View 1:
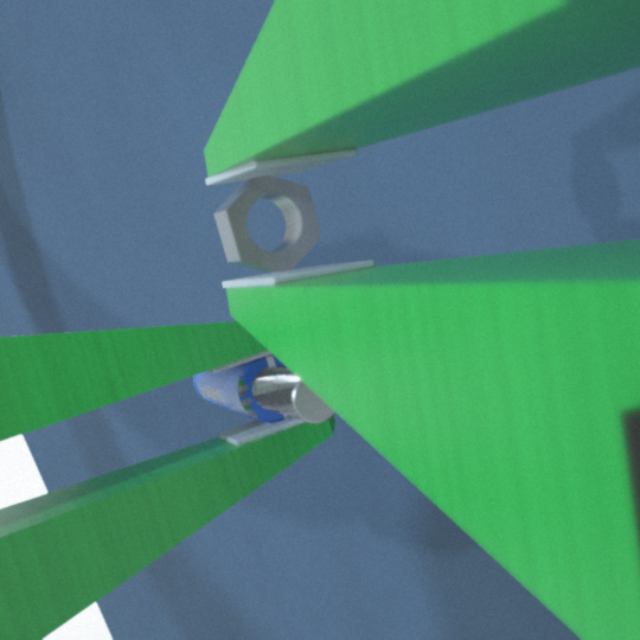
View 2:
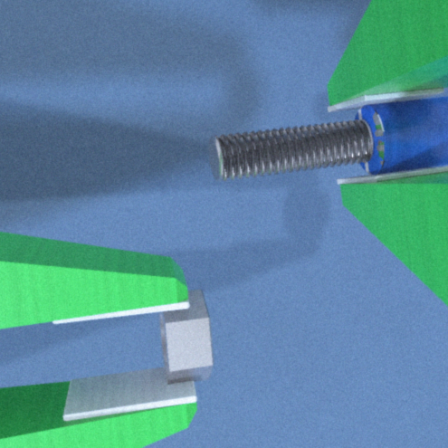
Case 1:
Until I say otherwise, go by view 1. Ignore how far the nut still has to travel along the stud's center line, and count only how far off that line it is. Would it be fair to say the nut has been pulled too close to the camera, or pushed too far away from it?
pulled
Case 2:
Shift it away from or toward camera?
Away
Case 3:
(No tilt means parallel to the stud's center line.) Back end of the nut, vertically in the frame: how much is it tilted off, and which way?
2°, down
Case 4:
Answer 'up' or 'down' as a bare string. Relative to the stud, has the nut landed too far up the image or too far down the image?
up
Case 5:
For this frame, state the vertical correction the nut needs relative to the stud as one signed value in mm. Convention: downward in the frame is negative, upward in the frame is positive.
-26.5 mm
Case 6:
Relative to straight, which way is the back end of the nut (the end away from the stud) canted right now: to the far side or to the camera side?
Far side
